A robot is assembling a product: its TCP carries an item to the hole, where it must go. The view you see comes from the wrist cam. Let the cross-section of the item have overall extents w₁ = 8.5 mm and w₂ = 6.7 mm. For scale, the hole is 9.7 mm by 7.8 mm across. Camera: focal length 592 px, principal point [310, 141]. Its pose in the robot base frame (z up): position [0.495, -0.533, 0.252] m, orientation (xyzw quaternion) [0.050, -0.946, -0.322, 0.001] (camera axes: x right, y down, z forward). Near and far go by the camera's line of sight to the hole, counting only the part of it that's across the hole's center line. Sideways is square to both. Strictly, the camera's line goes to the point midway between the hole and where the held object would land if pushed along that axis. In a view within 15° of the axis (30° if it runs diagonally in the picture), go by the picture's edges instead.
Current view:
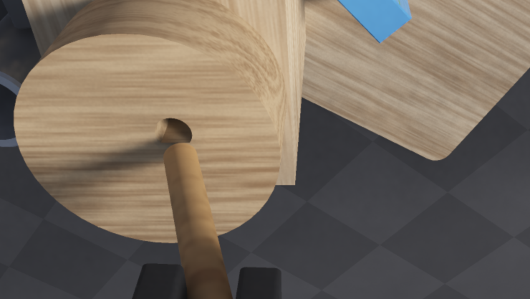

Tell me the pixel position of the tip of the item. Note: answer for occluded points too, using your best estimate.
[180, 155]
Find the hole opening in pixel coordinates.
[173, 133]
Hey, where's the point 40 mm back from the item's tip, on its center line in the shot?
[204, 269]
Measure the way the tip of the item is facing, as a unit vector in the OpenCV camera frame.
[-0.29, -0.57, 0.77]
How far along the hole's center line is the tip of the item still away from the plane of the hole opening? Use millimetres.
3.6 mm
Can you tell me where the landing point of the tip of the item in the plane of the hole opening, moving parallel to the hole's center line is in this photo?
[182, 146]
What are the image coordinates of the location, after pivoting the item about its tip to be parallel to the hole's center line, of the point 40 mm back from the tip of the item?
[139, 278]
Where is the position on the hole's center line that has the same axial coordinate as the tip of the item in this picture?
[170, 141]
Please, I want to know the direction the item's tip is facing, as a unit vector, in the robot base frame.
[0.32, 0.05, -0.95]
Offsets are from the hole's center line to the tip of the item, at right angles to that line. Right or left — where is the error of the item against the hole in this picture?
Right
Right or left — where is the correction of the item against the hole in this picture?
Left
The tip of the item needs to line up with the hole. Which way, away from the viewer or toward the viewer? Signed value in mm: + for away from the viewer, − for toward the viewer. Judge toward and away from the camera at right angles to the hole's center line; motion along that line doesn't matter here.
-3.3
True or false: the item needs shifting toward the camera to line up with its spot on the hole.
True
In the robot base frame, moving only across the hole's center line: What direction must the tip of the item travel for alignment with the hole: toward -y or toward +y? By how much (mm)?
-y, 4.2 mm
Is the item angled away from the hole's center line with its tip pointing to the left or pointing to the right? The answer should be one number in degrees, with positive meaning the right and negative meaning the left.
-16.8
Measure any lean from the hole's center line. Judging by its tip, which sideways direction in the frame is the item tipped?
Left
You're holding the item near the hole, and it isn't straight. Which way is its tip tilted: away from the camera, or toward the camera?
away
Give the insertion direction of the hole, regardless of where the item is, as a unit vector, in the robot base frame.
[0.00, 0.00, -1.00]
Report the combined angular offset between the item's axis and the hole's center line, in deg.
18.7°
